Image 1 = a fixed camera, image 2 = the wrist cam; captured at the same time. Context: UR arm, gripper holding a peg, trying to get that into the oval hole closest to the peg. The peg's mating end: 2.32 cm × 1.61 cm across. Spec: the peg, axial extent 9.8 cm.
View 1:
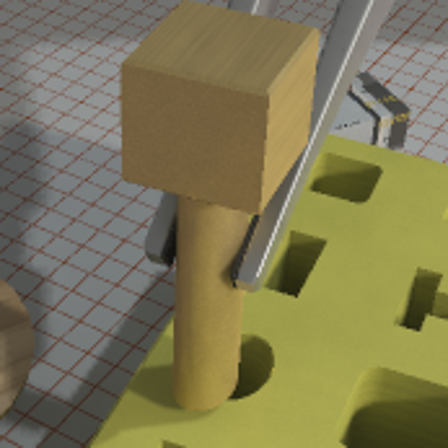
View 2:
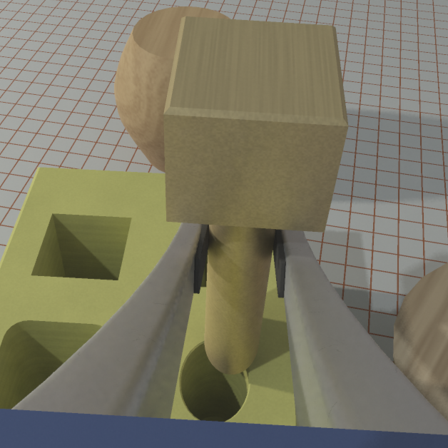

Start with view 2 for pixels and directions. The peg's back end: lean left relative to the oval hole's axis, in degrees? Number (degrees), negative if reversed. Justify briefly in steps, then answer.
Bottom at (231,341)
50 mm back along its center line: (241,229)
If it were straight, that would be at (237,222)
The difference has a component of 4.4 px right
At about 4.1 px/mm, that's 4.4 / 4.1 = 1.1 mm
Its back end leans asin(1.1 / 50) = 1° that way, so its bottom points left
Answer: -1

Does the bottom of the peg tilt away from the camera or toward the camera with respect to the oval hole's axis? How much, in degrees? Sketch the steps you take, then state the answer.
Bottom at (231,341)
50 mm back along its center line: (241,229)
If it were straight, that would be at (237,222)
The difference has a component of 6.3 px toward the camera
At about 2.95 px/mm, that's 6.3 / 2.95 = 2.1 mm
Its back end leans asin(2.1 / 50) = 2° that way, so its bottom points away from the camera
Answer: away, 2°

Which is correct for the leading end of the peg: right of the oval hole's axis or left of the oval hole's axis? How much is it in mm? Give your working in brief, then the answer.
Bottom at (231,341), oval hole at (215,379)
Gap along the axis ≈ 1.6 mm
Pushed straight in, it lands at (231,344)
Its miss has a component of 14.8 px right
Scale that way ≈ 3.44 px/mm
Offset = 14.8 / 3.44 = 4.3 mm
Answer: right, 4.3 mm

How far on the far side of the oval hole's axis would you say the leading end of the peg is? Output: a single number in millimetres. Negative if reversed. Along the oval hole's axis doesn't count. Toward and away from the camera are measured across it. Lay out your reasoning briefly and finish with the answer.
View 2: bottom at (231,341), oval hole at (215,379)
View 1: bottom at (205,385), oval hole at (235,365)
Let g be the gap along the axis, d the offset away from view 2's camera, and s the offset to the right in view 2
s ≈ 4.3 mm
In view 2 it looks 10.9 mm out along the axis: 0.52 g + 0.85 d - 0.02 s = 10.9
In view 1 it looks -5.9 mm out along the axis: 0.71 g - 0.67 d + 0.2 s = -5.9
Solving: g = 1.7 mm, d = 11.9 mm
Answer: 11.9
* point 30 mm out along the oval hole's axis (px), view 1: (242,280)
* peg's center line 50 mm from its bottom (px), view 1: (213,229)
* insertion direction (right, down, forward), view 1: [-0.03, 0.74, 0.68]
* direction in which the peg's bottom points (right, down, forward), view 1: [-0.03, 0.77, 0.64]
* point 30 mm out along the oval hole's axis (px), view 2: (216,315)
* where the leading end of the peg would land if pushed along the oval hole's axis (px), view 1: (204,389)
